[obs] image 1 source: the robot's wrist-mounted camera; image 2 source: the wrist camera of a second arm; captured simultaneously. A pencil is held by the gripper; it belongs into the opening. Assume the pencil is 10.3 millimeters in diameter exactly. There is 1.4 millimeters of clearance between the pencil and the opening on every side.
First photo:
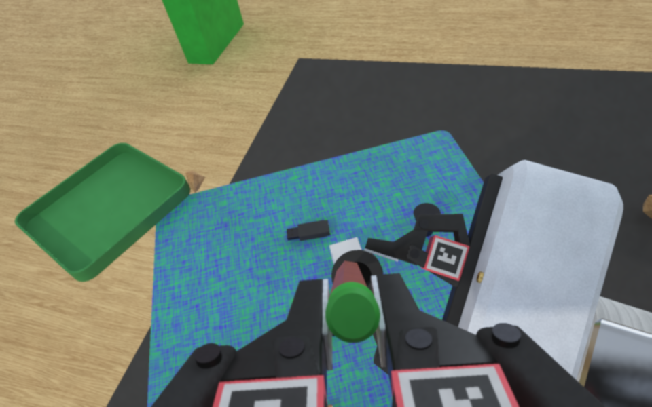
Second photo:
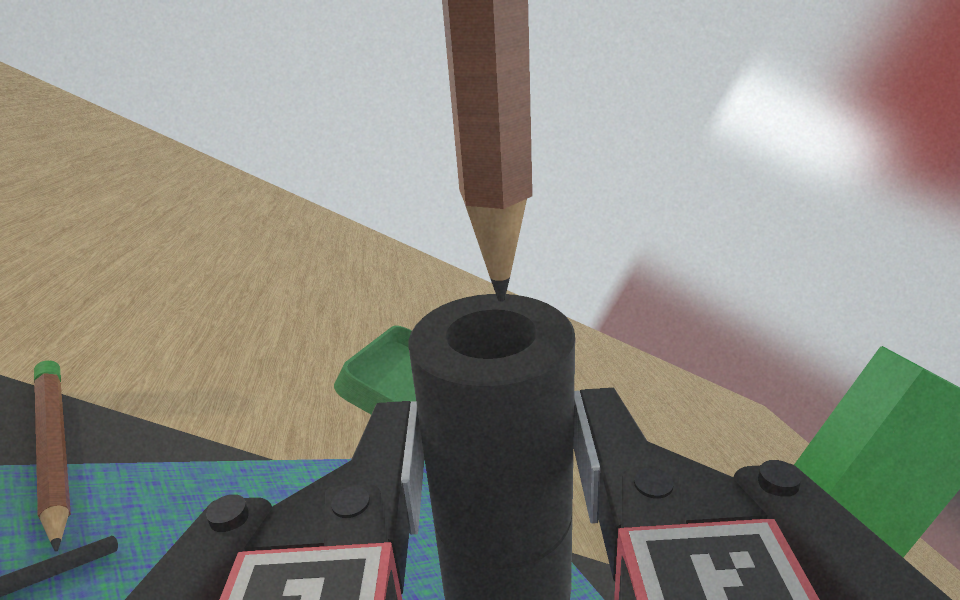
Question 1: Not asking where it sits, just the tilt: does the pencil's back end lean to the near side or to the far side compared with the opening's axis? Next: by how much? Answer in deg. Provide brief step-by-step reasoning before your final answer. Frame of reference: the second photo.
Leading end at (501,299)
30 mm back along its center line: (489,94)
If it were straight, that would be at (490,90)
The difference has a component of 3.2 px to the near side
At about 1.6 px/mm, that's 3.2 / 1.6 = 2.0 mm
Its back end leans asin(2.0 / 30) = 4° that way, so its leading end points to the far side
Answer: near side, 4°
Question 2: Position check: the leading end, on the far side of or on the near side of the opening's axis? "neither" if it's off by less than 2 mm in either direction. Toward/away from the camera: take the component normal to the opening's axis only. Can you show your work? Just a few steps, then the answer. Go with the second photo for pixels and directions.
Leading end at (501,299), opening at (491,332)
Gap along the axis ≈ 2.8 mm
Pushed straight in, it lands at (502,315)
Its miss has a component of 16.3 px to the far side
Scale that way ≈ 3.56 px/mm
Offset = 16.3 / 3.56 = 4.6 mm
Answer: far side
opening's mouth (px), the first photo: (357,276)
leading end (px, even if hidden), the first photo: (348,269)
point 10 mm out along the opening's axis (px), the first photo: (356,277)
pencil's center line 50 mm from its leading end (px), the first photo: (349,280)
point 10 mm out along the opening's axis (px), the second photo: (487,270)
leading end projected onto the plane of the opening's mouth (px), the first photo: (349,269)
